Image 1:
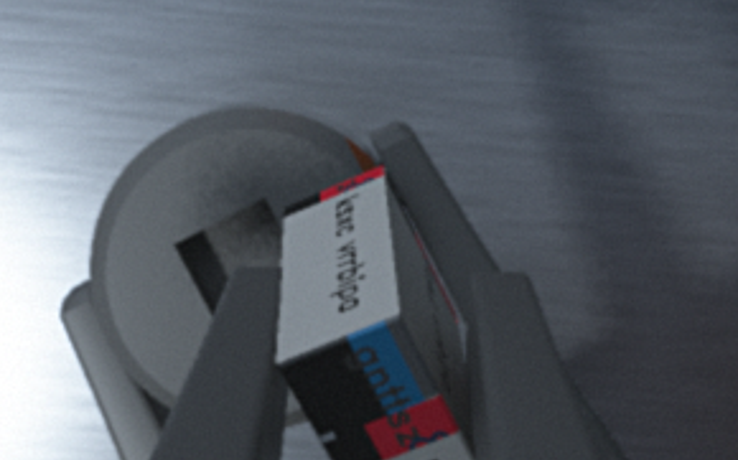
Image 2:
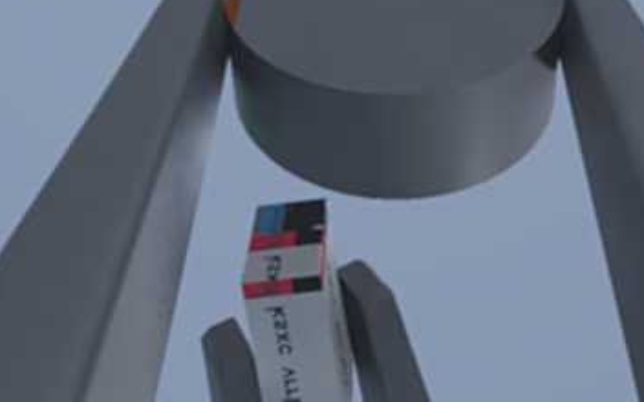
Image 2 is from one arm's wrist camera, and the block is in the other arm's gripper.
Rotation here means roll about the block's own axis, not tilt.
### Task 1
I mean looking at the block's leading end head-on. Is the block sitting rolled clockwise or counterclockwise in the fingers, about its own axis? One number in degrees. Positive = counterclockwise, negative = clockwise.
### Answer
-25
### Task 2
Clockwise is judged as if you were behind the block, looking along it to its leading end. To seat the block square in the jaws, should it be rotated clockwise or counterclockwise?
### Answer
Clockwise
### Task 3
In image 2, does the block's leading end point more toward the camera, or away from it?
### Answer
Toward
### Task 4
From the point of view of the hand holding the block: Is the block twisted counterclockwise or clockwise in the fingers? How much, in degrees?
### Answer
Counterclockwise, 25 degrees
